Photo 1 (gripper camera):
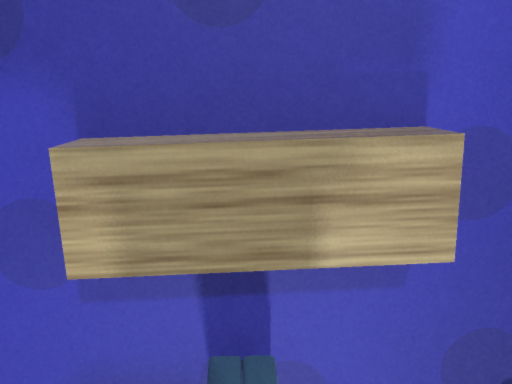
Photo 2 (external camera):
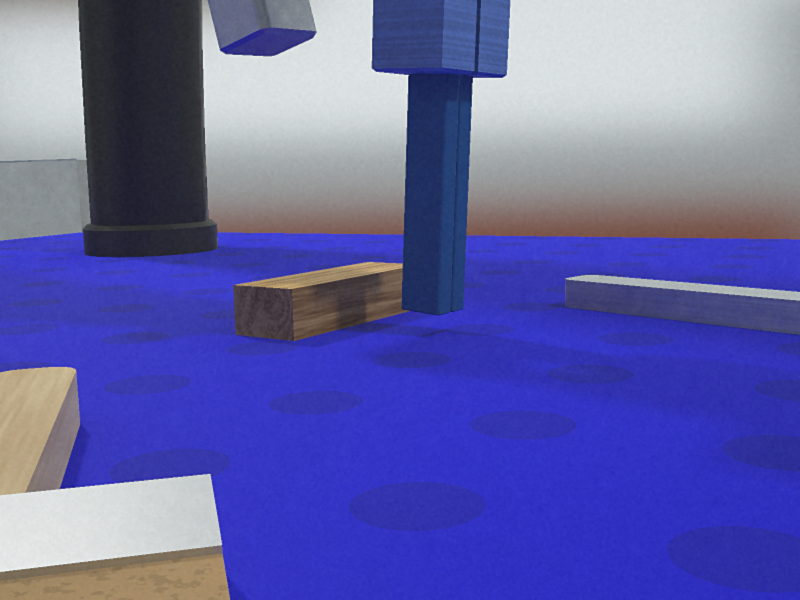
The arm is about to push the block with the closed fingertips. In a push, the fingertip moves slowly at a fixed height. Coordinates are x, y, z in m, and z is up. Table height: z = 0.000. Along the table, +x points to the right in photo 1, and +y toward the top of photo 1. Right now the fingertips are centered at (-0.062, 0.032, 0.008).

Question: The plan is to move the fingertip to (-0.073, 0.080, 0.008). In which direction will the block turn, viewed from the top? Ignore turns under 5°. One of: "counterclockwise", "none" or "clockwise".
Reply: clockwise
